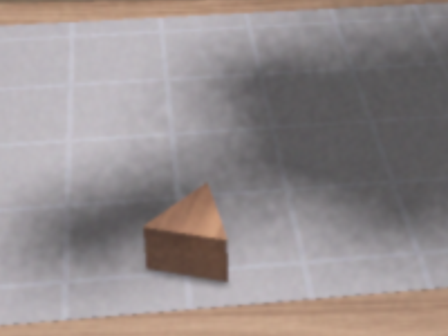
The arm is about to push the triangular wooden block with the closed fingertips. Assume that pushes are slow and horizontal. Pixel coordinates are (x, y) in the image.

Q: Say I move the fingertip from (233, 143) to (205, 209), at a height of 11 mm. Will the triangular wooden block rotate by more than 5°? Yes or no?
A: No
